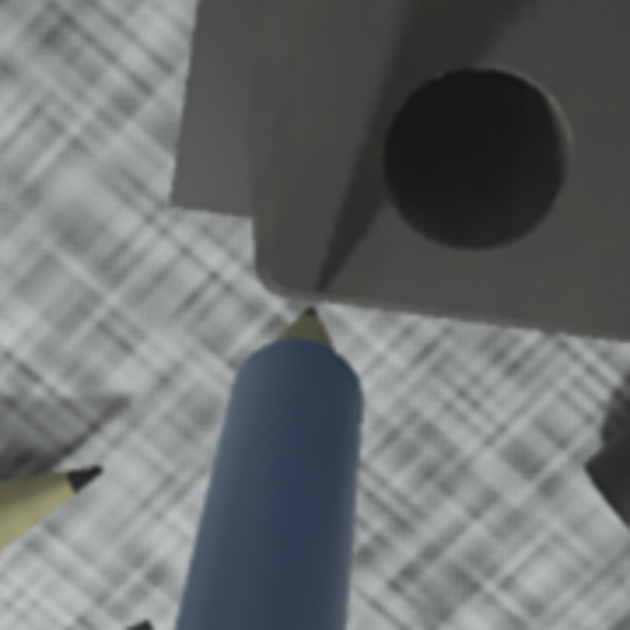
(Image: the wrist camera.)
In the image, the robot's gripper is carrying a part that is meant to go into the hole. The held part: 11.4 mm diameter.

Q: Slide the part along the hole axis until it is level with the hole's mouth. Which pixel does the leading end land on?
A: (310, 307)
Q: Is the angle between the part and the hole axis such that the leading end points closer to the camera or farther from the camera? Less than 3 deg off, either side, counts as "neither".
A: neither
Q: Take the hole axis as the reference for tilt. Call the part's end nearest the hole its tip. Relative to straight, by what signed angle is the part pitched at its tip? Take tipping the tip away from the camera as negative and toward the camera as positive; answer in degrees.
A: +2°
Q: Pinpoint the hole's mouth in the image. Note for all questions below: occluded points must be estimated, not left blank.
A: (476, 158)
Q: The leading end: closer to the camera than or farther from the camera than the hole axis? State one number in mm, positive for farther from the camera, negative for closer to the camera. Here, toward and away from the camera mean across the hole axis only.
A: 9
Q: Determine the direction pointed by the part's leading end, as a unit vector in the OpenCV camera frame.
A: [0.11, -0.32, 0.94]
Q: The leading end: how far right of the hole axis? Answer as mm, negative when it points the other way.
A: -19
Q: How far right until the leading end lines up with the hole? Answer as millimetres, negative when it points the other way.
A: 19
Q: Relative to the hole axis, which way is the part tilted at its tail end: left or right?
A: left
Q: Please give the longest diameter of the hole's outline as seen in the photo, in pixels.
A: 187 px
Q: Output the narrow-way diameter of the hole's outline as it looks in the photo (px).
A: 176 px
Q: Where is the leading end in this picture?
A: (311, 311)
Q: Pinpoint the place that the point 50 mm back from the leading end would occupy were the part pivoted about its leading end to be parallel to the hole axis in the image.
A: (348, 571)
